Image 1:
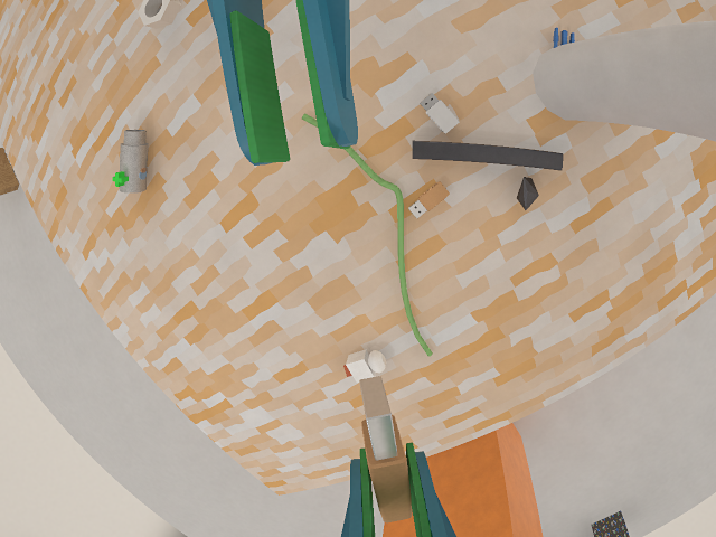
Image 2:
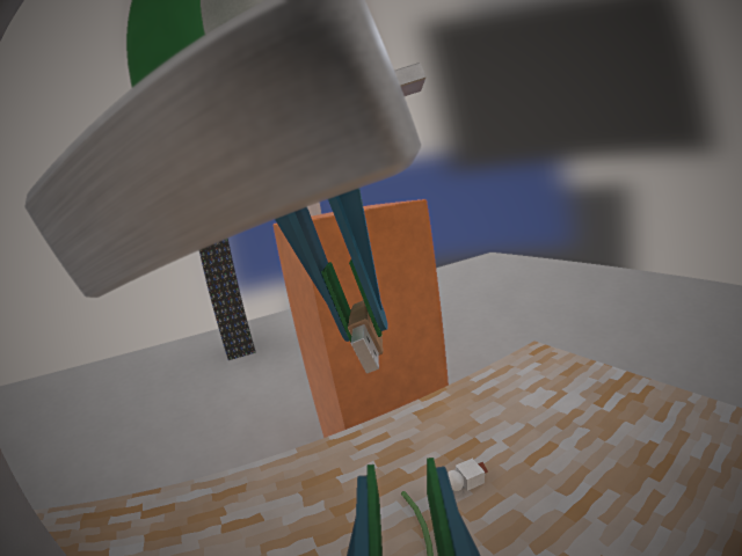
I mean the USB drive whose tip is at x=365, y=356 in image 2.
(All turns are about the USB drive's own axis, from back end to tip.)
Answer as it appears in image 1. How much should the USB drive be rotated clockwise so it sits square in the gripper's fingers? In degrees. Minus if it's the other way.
4.3
